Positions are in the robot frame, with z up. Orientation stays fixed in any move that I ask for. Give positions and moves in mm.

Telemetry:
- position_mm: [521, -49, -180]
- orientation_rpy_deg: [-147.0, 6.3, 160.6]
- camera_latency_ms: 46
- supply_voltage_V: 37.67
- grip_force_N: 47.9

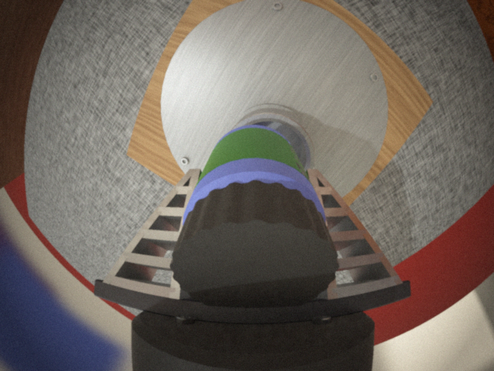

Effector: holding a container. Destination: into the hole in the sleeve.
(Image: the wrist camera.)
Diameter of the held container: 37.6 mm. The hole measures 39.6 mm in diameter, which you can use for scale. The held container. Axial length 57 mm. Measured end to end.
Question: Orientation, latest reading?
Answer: [-147.0, 6.3, 160.6]
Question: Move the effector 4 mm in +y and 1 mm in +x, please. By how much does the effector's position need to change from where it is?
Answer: [1, 4, 0]
